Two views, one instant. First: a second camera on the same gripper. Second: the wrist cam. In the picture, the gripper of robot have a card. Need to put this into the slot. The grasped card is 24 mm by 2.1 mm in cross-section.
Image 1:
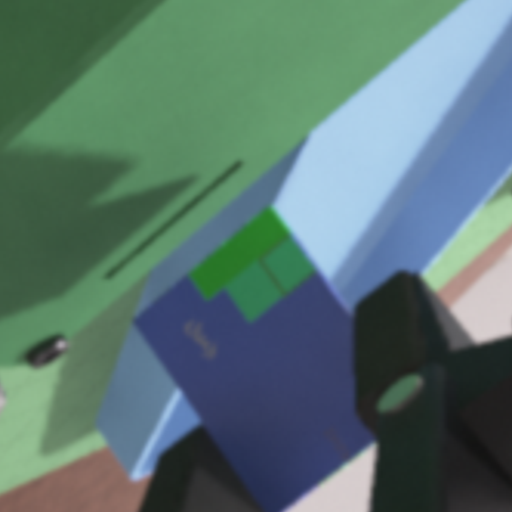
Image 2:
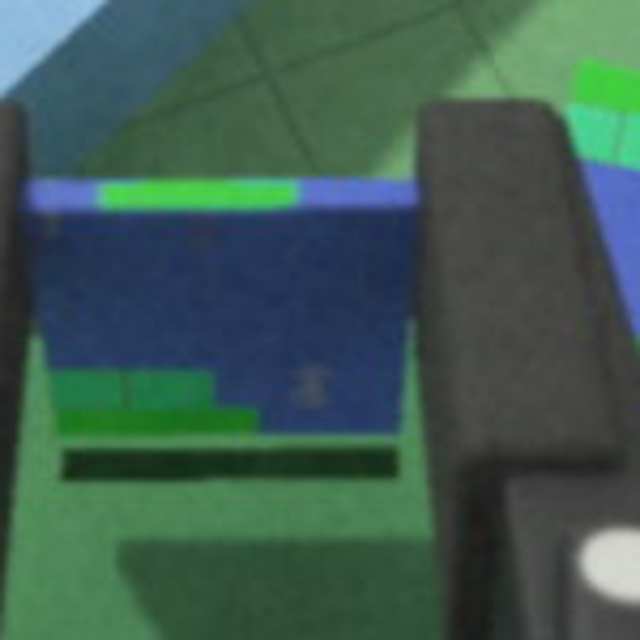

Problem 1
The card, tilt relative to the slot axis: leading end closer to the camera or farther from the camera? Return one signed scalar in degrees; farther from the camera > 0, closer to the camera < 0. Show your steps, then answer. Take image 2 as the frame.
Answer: If it were straight, the card would be seen about 25° from end-on
It's seen about 25° from end-on
Its tail end leans 25 - 25 = 0°
=> 0

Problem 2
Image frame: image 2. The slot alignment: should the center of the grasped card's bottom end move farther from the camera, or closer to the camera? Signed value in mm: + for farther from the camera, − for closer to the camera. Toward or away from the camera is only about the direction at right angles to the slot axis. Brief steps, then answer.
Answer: Image 2: leading end at (228, 422), slot at (230, 464)
Image 1: leading end at (201, 263), slot at (171, 221)
Let g be the gap along the axis, d the offset away from image 2's camera, and s the offset to the right in image 2
s ≈ 0.0 mm
In image 2 it looks 2.8 mm out along the axis: 0.41 g + 0.91 d = 2.8
In image 1 it looks 6.6 mm out along the axis: 0.95 g + 0.3 d + 0.1 s = 6.6
Solving: g = 7.0 mm, d = -0.1 mm
=> 0.1

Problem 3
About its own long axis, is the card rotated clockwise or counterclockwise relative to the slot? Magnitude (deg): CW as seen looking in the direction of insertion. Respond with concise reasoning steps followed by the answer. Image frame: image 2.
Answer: Across its leading end, its midline runs from (57, 424) to (400, 421)
Matched to the slot, that would run from (57, 424) to (400, 421)
So it's rolled about 0°
=> 0°
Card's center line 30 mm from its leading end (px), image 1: (336, 452)
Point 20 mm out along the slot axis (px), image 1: (259, 344)
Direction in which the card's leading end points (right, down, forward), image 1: [-0.59, -0.80, 0.16]
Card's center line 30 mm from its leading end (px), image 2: (220, 210)
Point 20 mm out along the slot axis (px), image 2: (225, 336)
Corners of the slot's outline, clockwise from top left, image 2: (61, 448), (399, 445), (400, 479), (60, 482)
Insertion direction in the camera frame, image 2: [0.02, 0.63, 0.78]
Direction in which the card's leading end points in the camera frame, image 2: [0.02, 0.63, 0.78]
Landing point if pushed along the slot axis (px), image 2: (230, 464)
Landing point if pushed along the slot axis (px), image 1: (171, 221)
